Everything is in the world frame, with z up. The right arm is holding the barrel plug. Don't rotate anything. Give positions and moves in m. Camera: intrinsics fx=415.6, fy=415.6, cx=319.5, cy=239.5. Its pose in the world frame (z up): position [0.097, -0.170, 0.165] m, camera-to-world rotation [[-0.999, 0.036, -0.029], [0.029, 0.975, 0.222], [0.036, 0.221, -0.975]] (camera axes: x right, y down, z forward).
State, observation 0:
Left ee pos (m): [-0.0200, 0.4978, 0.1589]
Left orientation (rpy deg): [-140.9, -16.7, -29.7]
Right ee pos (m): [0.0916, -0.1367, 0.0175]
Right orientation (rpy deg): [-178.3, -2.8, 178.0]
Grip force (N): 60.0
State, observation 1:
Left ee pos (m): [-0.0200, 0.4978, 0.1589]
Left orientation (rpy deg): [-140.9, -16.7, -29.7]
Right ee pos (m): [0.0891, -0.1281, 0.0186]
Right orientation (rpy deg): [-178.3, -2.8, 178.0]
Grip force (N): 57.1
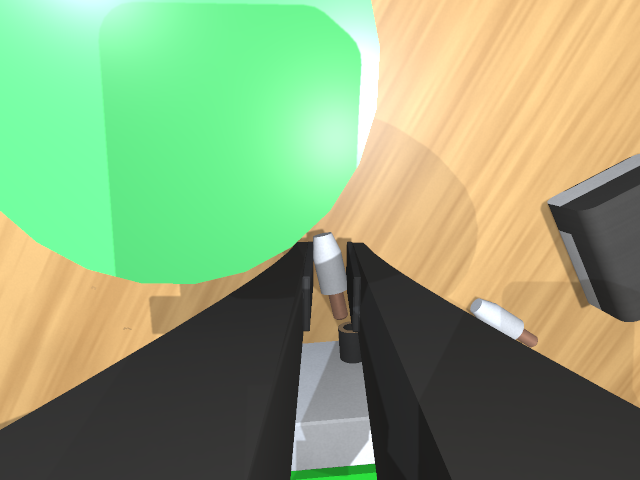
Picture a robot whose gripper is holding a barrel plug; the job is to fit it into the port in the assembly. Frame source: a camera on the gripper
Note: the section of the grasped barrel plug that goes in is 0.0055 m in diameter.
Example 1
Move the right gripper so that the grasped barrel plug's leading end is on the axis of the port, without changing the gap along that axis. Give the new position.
[0.0856, -0.1283, 0.0187]
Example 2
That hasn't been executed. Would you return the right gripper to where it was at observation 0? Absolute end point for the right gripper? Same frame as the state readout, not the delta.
[0.0916, -0.1367, 0.0175]
